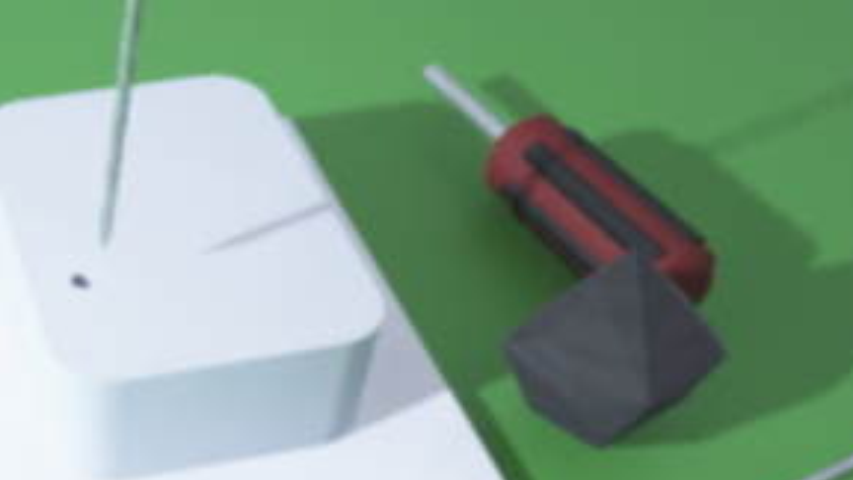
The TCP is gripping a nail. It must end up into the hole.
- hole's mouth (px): (82, 279)
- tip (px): (103, 250)
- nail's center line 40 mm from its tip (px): (132, 20)

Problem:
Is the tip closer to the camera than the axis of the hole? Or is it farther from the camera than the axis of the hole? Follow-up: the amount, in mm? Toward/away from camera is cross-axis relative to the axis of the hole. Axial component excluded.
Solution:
closer, 3.7 mm

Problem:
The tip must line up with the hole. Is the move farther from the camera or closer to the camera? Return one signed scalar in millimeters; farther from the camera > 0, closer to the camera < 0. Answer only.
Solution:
3.7

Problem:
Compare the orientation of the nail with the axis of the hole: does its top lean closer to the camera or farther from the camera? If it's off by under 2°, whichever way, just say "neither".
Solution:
neither
